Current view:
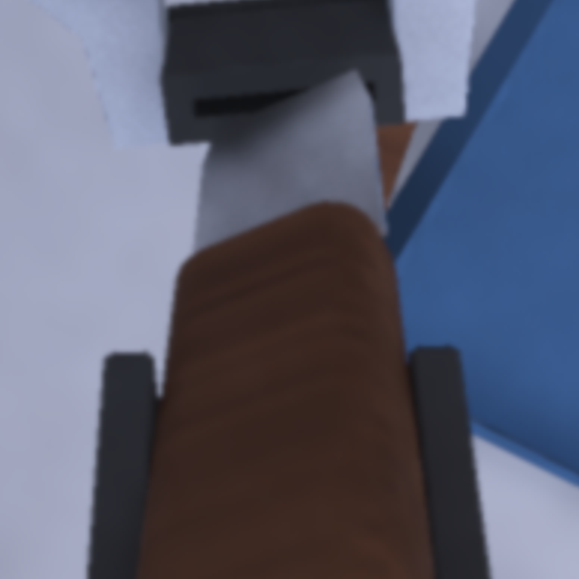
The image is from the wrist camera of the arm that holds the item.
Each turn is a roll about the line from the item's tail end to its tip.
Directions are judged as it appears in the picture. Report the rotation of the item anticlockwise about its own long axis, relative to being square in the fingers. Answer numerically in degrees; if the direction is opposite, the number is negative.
25
